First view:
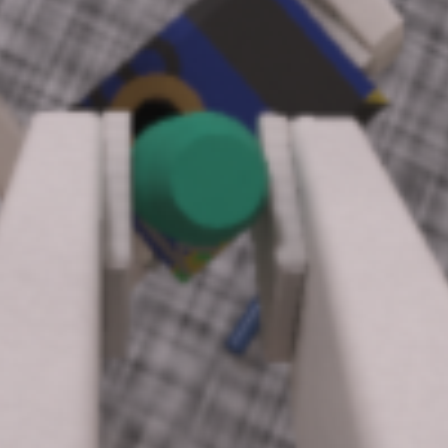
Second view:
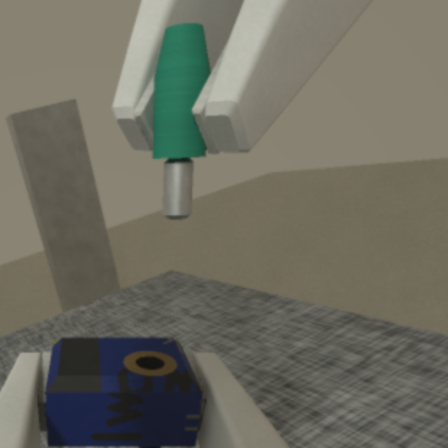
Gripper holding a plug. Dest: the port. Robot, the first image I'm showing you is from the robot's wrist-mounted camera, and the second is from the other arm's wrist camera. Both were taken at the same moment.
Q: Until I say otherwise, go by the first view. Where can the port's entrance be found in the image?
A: (156, 124)

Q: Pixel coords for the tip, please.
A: (168, 176)

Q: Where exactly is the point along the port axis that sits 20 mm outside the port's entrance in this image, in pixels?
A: (165, 117)

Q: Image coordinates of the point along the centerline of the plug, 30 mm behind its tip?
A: (214, 180)

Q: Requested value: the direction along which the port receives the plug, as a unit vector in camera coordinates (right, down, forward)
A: [0.01, 0.09, 1.00]

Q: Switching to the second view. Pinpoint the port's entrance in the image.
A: (150, 362)

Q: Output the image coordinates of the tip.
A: (176, 218)

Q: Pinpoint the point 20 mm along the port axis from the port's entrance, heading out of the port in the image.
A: (156, 272)

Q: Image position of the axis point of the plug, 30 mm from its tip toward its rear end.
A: (183, 38)

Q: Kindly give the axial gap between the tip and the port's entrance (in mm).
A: 29.8 mm

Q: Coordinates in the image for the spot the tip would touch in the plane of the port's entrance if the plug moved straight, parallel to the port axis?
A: (165, 354)

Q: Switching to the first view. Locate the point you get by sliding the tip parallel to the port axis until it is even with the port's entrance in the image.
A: (154, 175)

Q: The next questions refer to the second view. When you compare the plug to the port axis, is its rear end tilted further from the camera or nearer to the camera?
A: Further

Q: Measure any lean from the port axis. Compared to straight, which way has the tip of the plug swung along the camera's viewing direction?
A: Toward the camera

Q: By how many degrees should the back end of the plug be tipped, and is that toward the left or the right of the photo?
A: 2.4°, toward the right.

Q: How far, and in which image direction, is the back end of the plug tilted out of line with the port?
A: 2.4° to the left

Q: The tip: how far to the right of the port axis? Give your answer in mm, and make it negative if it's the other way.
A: +3.2

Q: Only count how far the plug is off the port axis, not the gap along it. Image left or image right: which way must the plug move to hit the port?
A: Image left

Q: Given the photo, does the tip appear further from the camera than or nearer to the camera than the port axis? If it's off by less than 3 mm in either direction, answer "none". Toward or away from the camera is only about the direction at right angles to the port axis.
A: Further

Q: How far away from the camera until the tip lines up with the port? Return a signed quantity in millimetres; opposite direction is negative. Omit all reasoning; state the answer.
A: -4.8

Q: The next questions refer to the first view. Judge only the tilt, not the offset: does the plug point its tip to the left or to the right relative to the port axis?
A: Left

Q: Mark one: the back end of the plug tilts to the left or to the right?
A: right
